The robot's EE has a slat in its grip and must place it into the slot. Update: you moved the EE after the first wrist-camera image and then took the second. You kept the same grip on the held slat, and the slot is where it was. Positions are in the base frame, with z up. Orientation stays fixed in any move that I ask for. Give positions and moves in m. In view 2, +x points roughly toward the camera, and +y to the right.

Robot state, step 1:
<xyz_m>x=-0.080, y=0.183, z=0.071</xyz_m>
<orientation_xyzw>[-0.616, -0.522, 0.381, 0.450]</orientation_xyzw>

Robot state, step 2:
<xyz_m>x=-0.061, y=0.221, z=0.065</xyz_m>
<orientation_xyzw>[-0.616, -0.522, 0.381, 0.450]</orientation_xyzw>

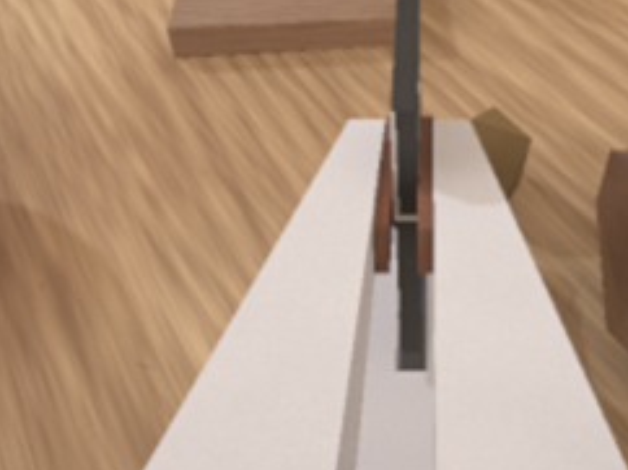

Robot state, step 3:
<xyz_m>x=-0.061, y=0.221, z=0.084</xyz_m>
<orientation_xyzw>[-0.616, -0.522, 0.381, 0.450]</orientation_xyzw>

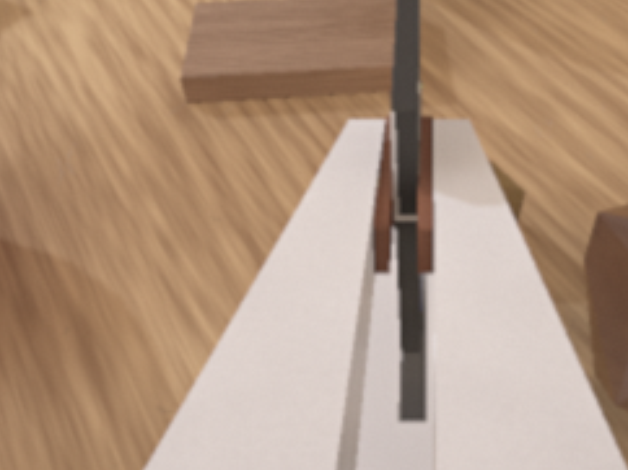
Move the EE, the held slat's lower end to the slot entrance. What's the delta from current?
x=0.000, y=0.000, z=-0.023
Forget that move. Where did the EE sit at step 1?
x=-0.080, y=0.183, z=0.071
